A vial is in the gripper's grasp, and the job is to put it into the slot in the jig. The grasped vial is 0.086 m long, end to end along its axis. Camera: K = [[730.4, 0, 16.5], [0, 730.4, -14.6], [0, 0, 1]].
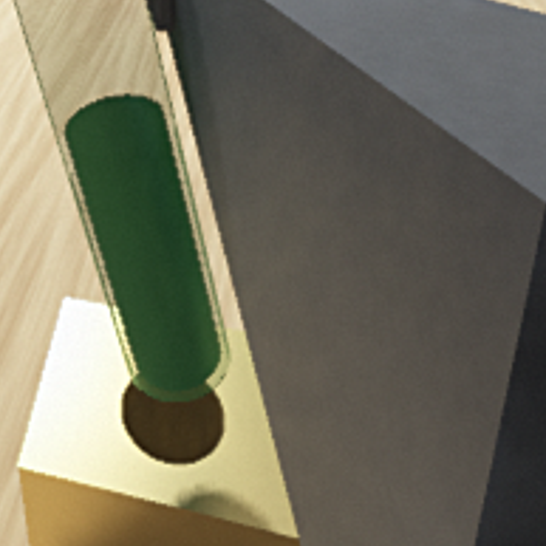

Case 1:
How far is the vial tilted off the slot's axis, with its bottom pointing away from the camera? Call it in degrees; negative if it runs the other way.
-2
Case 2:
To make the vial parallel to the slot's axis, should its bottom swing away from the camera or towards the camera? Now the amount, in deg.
away, 2 degrees
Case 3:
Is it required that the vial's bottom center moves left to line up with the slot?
yes
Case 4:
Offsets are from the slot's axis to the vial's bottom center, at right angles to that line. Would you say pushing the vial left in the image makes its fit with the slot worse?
No
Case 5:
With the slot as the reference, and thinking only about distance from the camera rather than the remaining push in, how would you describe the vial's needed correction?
Further from the camera
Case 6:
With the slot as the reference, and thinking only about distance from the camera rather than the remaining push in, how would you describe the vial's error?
Closer to the camera than the target
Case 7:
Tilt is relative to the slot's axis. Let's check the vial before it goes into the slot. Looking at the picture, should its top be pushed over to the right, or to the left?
Right
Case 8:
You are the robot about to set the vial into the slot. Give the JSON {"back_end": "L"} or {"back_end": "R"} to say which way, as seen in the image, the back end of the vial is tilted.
{"back_end": "L"}
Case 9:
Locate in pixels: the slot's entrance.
[171, 412]
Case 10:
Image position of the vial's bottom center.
[178, 358]
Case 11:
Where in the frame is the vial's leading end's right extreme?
[226, 358]
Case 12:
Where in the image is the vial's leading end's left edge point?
[132, 359]
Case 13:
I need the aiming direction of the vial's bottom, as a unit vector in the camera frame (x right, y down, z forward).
[0.27, 0.89, 0.35]
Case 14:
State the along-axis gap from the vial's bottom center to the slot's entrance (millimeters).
18 mm
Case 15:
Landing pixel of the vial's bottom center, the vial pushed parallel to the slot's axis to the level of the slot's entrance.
[176, 426]
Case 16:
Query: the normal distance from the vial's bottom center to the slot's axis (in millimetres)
3 mm
